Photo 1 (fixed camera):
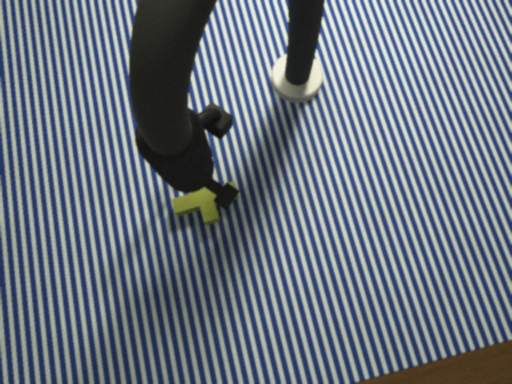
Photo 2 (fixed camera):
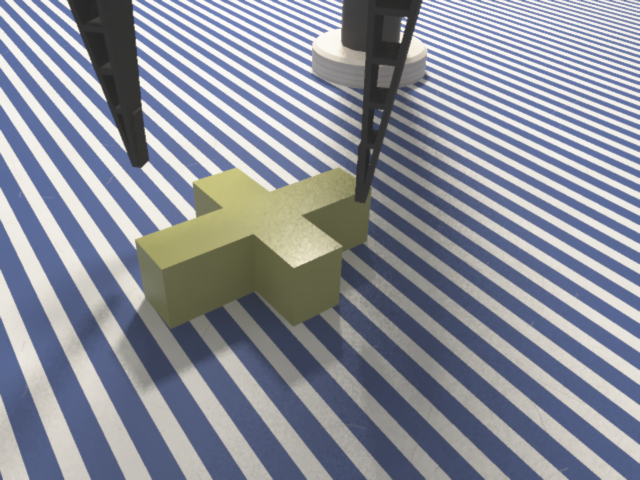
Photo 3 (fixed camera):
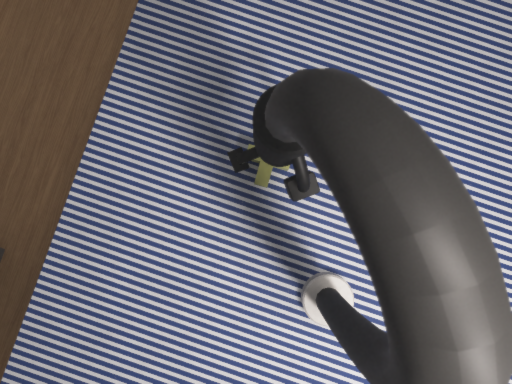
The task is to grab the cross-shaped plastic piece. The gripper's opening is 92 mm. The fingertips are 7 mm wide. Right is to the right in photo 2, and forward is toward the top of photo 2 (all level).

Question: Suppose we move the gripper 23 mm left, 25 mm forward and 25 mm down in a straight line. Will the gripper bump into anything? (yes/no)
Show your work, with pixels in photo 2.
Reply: Path of the gripper's tip: (247, 180) to (206, 198)
Height above the table: 41 mm to 17 mm
After 21 mm, a finger hits the cross-shaped plastic piece at (329, 204).
Answer: yes
